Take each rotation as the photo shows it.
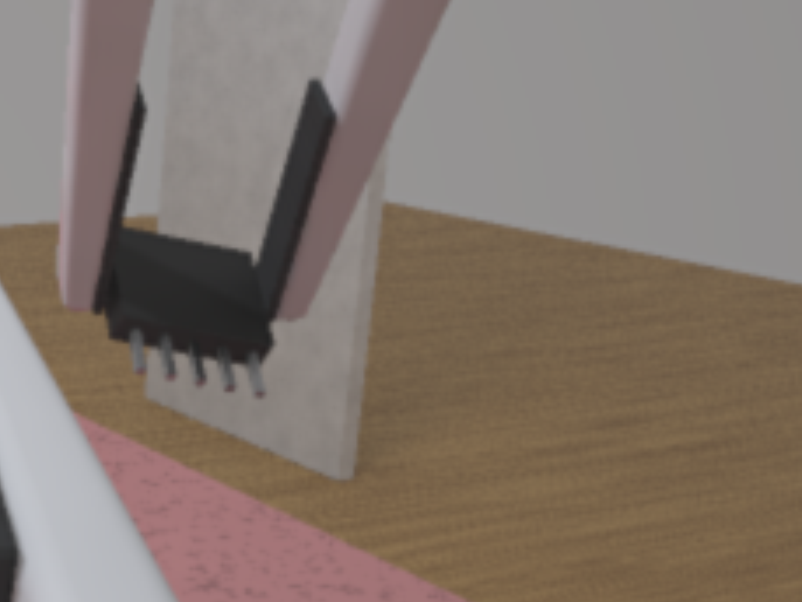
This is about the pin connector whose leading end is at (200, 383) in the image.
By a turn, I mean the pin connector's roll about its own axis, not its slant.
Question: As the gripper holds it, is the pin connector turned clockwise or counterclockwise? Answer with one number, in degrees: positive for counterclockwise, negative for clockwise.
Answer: -12
